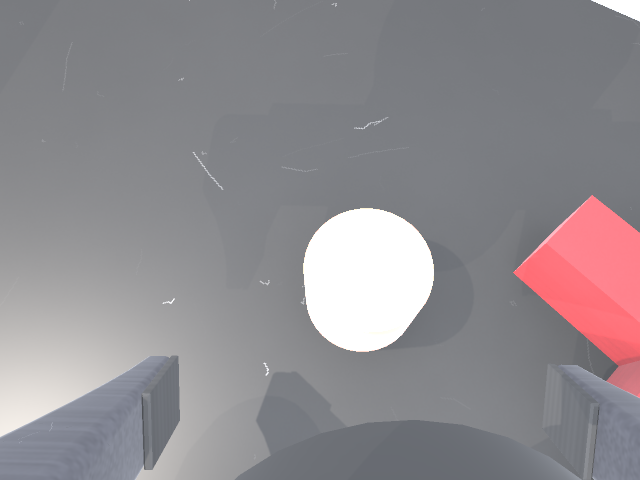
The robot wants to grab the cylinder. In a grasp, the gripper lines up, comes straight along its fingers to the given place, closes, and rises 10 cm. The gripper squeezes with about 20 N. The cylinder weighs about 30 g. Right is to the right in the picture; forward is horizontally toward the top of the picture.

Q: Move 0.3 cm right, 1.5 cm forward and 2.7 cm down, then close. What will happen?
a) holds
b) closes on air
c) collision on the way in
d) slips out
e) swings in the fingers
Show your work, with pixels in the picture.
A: Open fingertips: (216, 344) and (510, 351)
Their height above the table: 1.4 cm
Way in: clear.
The fingers overlap it by 1.2 cm from their tips.
They meet a corner or a slope.
That's too steep for friction to hold.
Answer: d
